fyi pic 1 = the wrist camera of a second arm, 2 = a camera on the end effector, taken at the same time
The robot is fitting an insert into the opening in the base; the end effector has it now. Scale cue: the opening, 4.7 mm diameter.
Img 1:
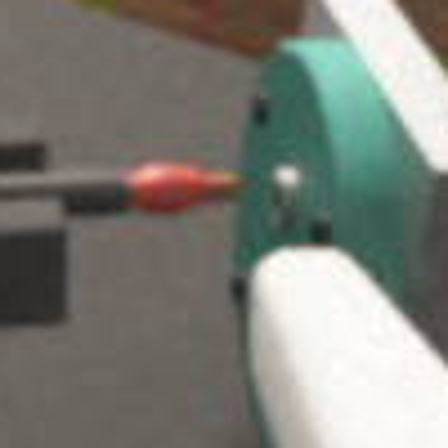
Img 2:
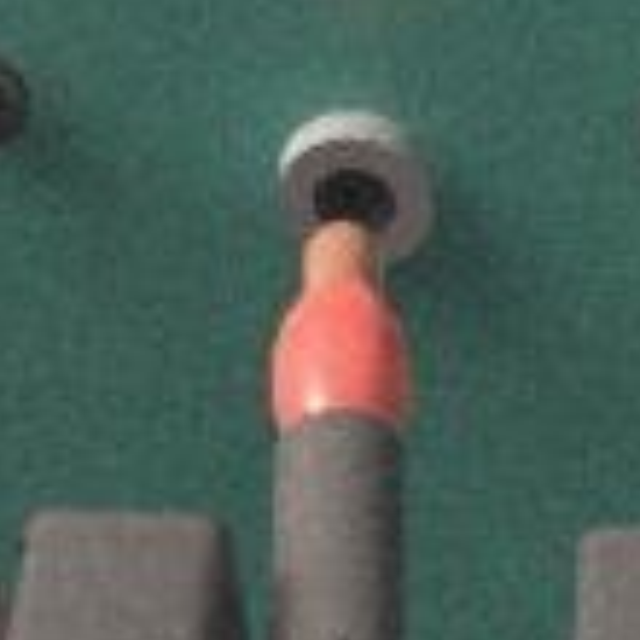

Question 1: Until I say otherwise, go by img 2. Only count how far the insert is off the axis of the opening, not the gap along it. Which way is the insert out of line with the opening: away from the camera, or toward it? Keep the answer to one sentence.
It is out of line toward the camera.

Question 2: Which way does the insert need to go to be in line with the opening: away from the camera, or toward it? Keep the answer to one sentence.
It needs to go away from the camera.

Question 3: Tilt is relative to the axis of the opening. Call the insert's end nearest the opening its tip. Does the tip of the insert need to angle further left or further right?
Further right
